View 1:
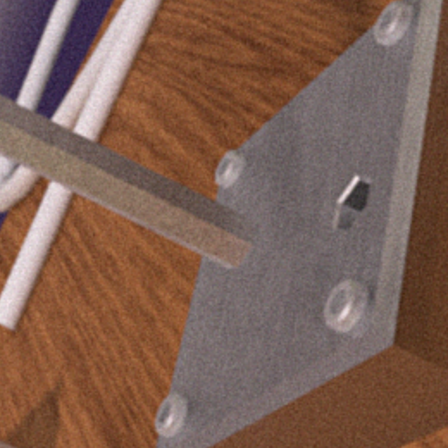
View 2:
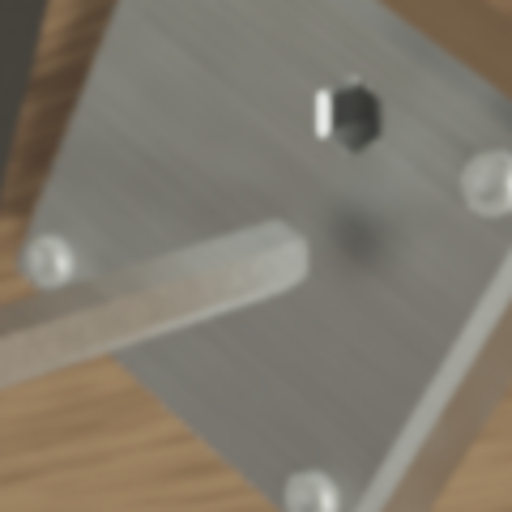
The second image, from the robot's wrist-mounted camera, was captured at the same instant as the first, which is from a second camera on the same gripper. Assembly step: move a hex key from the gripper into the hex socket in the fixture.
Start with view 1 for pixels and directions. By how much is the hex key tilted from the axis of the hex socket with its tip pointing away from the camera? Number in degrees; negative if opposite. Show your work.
Tip at [245, 246]
20 mm back along its center line: [81, 165]
If it were straight, that would be at [79, 169]
The difference has a component of 0.6 px away from the camera
At about 1.95 px/mm, that's 0.6 / 1.95 = 0.3 mm
Its back end leans asin(0.3 / 20) = 1° that way, so its tip points toward the camera
So: -1
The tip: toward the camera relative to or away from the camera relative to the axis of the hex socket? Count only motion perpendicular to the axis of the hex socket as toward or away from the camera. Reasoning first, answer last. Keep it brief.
View 1: tip at [245, 246], hex socket at [351, 203]
View 2: tip at [284, 254], hex socket at [350, 117]
Let g be the gap along the axis, d the offset away from view 1's camera, and s the offset downward in view 1
s ≈ 9.0 mm
In view 1 it looks 7.6 mm out along the axis: 0.93 g + 0.37 d - 0.01 s = 7.6
In view 2 it looks 8.3 mm out along the axis: 0.61 g + 0.79 d - 0.07 s = 8.3
Solving: g = 5.4 mm, d = 7.1 mm
So: Away
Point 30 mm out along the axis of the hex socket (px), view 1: [90, 79]
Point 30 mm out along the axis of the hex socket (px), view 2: [111, 191]
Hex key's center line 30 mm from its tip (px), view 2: [36, 336]
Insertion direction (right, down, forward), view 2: [0.76, -0.30, 0.58]
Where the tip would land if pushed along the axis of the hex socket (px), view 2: [323, 239]
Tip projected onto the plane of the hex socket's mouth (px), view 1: [290, 267]
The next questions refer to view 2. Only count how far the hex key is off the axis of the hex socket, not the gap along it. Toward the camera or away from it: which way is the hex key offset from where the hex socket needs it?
Away
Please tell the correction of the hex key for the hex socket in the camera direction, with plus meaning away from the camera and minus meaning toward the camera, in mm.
-6.6 mm
